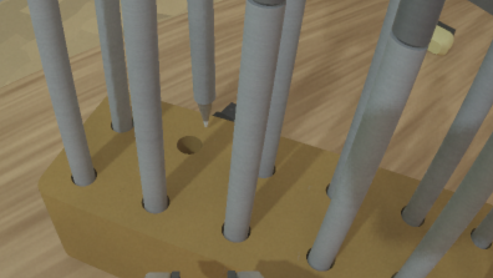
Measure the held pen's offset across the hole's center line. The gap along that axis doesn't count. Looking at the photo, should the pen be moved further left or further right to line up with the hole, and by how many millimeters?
Further left, 6.1 mm

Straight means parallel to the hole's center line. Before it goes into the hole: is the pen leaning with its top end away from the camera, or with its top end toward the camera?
toward

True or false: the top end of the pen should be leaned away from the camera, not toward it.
True

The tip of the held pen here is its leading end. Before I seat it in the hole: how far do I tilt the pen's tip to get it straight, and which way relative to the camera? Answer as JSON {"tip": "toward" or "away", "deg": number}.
{"tip": "toward", "deg": 4}

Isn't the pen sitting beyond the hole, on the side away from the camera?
Yes

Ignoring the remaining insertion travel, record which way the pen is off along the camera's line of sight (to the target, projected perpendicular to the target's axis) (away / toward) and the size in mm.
Away, 8.1 mm

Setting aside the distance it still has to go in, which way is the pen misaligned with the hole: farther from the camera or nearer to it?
Farther

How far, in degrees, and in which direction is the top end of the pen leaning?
3° to the left

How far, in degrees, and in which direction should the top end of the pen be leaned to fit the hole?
3° to the right

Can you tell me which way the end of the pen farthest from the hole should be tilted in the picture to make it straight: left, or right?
Right
